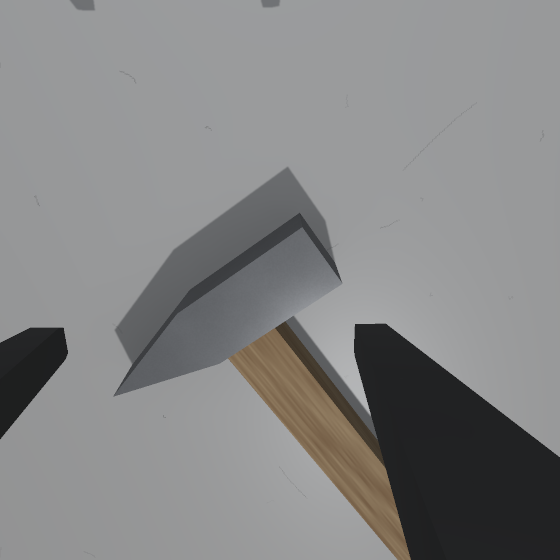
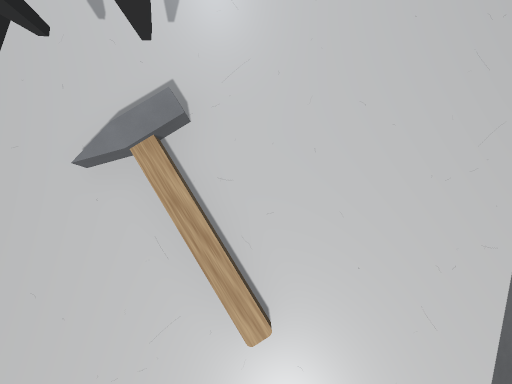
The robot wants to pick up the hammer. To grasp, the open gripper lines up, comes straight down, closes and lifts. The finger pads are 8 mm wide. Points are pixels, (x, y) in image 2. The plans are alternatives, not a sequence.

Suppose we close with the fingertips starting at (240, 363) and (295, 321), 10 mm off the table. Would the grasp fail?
Yes.

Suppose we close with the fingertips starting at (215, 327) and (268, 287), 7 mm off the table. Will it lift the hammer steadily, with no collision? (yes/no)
no
